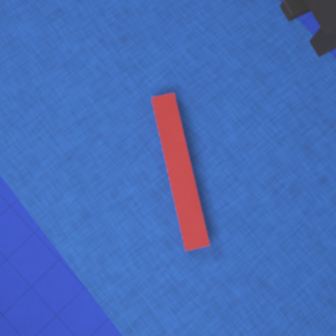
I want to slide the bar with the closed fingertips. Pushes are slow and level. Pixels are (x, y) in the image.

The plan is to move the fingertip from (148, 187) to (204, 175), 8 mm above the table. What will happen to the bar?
It slides, and turns counterclockwise by about 30° (seen from above).
